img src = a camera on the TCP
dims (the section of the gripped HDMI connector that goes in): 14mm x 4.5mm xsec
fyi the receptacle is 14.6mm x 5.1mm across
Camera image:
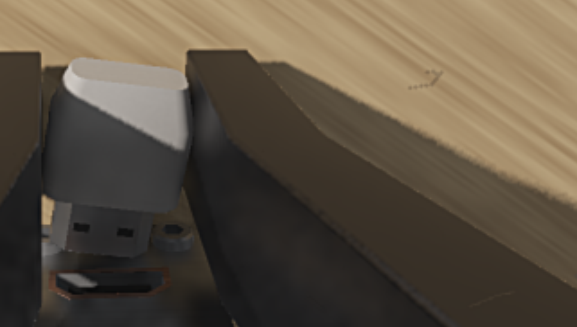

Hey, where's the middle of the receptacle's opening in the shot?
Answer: [109, 283]
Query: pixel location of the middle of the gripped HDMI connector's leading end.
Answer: [97, 245]
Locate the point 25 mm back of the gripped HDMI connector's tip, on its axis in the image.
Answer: [126, 89]
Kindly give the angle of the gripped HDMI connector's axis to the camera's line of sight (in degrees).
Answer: 53°
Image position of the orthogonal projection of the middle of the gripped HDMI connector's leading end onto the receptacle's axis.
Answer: [109, 273]
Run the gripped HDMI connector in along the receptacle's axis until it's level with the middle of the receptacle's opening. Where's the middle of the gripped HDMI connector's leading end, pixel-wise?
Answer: [98, 254]
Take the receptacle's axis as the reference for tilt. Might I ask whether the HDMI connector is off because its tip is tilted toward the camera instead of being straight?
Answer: No
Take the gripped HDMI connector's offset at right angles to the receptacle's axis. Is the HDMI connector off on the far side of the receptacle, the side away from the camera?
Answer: Yes
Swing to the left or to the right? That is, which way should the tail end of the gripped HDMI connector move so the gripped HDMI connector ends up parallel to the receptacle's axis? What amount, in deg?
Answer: Left, 11°
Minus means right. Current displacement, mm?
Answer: 1.4 mm
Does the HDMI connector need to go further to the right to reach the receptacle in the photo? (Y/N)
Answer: Y
